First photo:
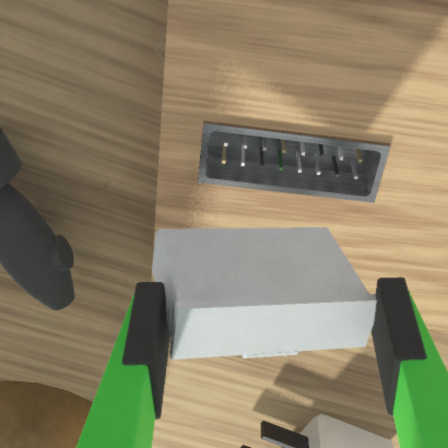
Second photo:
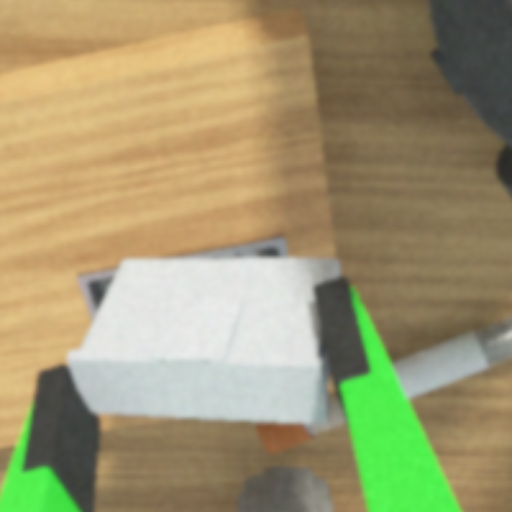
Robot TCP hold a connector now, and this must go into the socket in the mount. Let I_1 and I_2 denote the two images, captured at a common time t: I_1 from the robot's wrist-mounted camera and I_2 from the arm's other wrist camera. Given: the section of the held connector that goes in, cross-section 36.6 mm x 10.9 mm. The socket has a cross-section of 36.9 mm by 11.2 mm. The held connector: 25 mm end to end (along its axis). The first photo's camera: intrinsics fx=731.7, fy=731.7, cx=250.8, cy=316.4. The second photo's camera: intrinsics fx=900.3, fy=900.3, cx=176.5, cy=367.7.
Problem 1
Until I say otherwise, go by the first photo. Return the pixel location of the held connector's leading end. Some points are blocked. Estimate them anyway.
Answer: (241, 249)
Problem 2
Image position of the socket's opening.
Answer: (292, 164)
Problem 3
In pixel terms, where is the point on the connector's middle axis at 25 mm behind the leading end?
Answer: (277, 327)
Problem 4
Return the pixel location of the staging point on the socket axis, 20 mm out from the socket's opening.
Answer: (297, 214)
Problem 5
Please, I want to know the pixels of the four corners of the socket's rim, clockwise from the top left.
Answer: (209, 130), (382, 151), (369, 197), (204, 177)
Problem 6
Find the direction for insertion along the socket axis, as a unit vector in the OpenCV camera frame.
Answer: [-0.01, -0.64, 0.77]
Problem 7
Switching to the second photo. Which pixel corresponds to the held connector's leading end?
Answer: (230, 284)
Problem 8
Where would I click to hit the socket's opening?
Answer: (186, 287)
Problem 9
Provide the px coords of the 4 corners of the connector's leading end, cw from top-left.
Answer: (120, 258), (338, 257), (343, 311), (135, 308)
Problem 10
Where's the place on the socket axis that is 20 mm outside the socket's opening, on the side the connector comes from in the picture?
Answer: (188, 353)
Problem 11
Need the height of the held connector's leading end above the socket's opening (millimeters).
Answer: 17.8 mm
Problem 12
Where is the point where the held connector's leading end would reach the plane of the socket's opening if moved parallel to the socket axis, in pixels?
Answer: (225, 228)
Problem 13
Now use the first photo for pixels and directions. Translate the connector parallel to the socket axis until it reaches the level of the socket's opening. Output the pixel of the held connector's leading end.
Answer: (241, 204)
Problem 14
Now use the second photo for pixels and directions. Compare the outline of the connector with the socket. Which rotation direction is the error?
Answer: Clockwise
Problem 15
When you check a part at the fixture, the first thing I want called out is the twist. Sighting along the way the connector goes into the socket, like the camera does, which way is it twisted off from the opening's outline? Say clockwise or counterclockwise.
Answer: clockwise
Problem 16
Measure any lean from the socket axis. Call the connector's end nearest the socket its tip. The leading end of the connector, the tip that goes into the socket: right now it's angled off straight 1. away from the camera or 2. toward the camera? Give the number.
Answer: 2
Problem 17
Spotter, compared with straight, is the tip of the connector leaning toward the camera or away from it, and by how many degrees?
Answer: Toward the camera, 3°
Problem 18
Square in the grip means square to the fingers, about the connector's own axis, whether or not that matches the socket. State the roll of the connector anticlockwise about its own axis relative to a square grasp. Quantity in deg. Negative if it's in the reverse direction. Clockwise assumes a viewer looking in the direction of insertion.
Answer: -11
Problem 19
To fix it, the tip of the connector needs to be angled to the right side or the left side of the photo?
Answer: It needs to be angled to the left side.
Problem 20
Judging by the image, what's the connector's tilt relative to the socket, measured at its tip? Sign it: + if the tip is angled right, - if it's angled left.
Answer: 15°
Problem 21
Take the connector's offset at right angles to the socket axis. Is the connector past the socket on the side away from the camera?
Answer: No
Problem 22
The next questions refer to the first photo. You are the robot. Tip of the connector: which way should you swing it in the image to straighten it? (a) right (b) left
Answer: a
